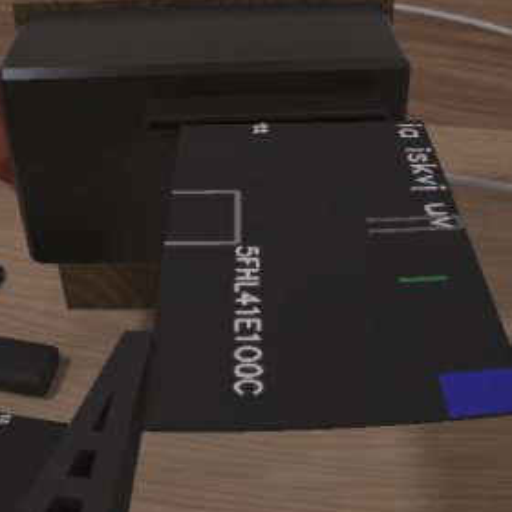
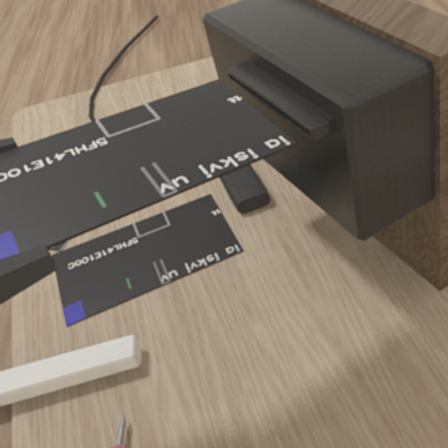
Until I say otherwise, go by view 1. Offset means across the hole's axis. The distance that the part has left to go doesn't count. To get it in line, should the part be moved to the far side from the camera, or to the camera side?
To the far side from the camera, 3.1 mm.
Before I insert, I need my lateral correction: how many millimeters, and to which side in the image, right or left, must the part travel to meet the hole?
8.1 mm, left
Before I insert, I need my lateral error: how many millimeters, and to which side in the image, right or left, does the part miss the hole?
8.1 mm, right
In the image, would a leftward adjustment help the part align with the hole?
Yes
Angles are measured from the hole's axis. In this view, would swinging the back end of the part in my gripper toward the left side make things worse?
Yes
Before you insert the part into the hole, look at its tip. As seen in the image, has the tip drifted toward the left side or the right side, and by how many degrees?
The right side, 2 degrees
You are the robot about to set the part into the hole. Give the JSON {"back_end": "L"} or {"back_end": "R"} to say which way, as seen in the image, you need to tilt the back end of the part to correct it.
{"back_end": "R"}
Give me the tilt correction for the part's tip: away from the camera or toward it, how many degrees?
Toward the camera, 3°
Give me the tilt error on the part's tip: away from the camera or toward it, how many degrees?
Away from the camera, 3°
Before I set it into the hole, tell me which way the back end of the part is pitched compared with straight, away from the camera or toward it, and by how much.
Toward the camera by 3°
